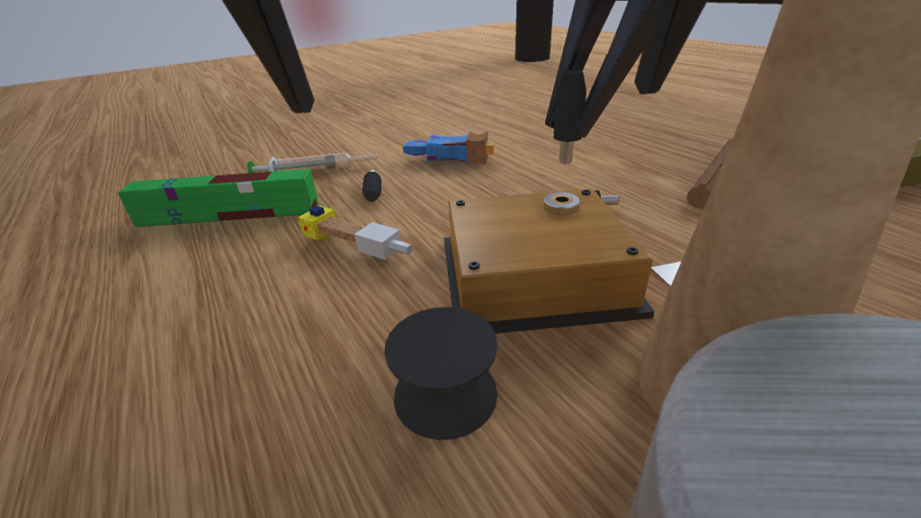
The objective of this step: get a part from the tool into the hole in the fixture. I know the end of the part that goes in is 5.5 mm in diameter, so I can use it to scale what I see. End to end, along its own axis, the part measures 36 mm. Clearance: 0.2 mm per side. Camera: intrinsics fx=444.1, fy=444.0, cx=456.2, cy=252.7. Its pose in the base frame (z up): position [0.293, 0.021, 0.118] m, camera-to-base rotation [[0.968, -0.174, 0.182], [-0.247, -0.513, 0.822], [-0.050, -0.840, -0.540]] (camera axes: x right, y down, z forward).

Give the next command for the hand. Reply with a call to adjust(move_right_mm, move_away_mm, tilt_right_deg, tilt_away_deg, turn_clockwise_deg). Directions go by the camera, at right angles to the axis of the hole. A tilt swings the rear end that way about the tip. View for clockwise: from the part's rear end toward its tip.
adjust(0.0, 0.0, 0, 0, 0)

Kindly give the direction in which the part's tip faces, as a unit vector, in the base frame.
[0.00, 0.00, -1.00]

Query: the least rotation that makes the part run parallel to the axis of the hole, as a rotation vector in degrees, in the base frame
[0, 0, 0]
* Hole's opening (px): x=562, y=199
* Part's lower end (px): x=565, y=162
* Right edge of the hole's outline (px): x=568, y=199
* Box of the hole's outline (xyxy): [555, 196, 568, 202]
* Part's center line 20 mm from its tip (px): x=569, y=115
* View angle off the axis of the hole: 64.2 deg
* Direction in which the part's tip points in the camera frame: [0.05, 0.84, 0.54]
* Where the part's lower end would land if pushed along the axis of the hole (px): x=562, y=199
